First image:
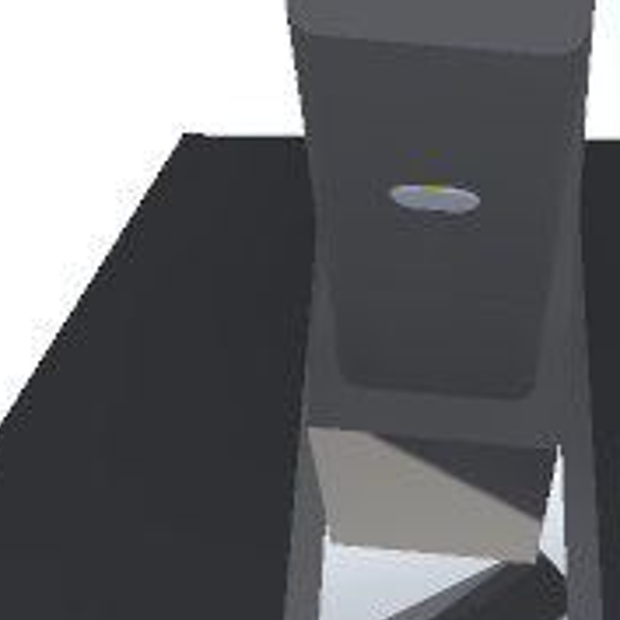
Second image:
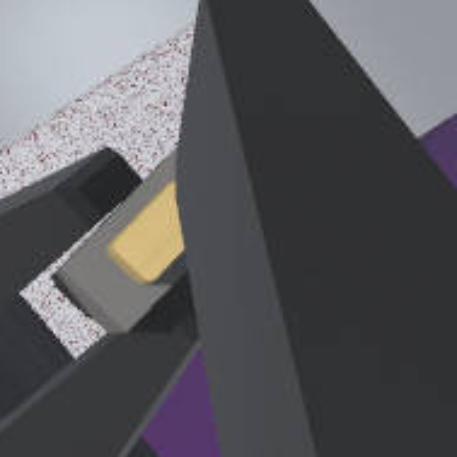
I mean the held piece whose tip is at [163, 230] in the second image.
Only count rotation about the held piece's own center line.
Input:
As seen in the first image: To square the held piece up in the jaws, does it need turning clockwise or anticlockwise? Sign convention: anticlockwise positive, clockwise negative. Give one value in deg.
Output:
4

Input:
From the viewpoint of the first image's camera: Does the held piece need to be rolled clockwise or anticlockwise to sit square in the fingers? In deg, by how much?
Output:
anticlockwise, 4 degrees

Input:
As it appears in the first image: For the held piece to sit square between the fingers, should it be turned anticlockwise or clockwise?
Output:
anticlockwise
